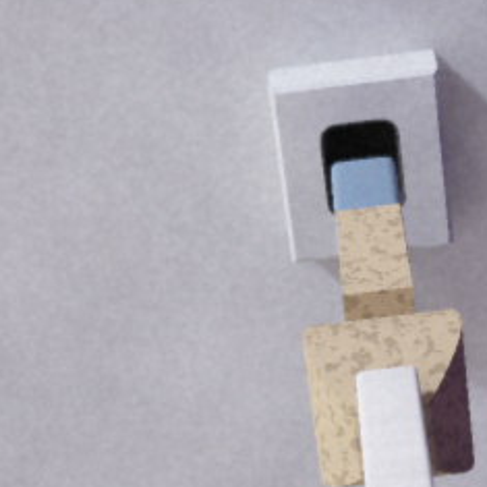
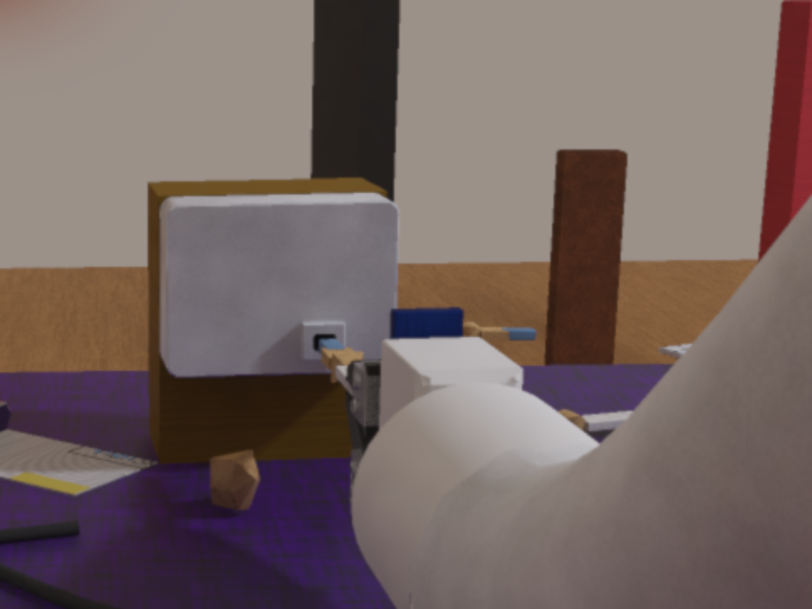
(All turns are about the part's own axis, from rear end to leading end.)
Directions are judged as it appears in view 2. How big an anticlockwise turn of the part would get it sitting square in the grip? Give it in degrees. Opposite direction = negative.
0.0
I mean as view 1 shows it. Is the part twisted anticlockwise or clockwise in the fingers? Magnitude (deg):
0.0°
